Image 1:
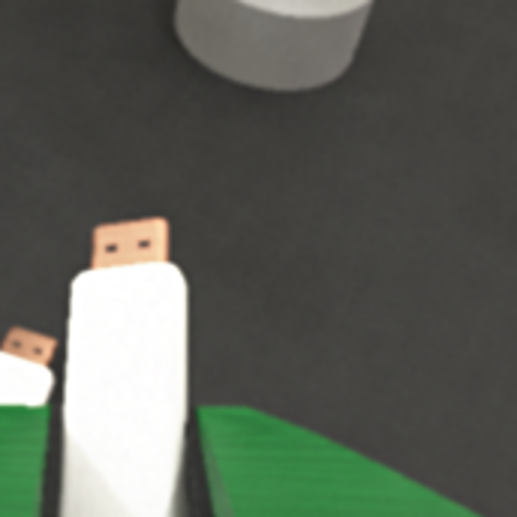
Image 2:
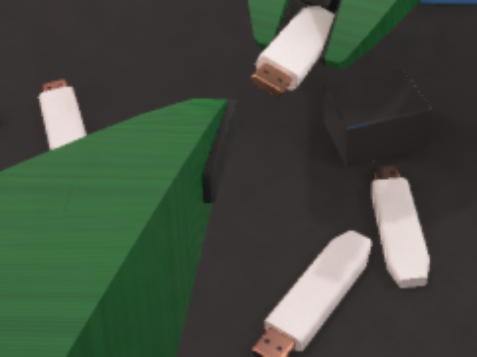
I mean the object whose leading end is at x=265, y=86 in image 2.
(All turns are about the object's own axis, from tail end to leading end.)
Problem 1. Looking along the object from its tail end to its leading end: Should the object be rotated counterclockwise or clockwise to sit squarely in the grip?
Clockwise

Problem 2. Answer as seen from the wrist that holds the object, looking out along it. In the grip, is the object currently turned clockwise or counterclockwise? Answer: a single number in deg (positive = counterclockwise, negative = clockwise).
17

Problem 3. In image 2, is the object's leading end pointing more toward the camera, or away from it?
Toward

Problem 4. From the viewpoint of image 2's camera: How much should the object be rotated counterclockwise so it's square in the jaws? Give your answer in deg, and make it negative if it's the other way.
17

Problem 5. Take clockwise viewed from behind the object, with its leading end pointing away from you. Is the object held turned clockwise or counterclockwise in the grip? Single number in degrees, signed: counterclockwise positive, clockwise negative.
17
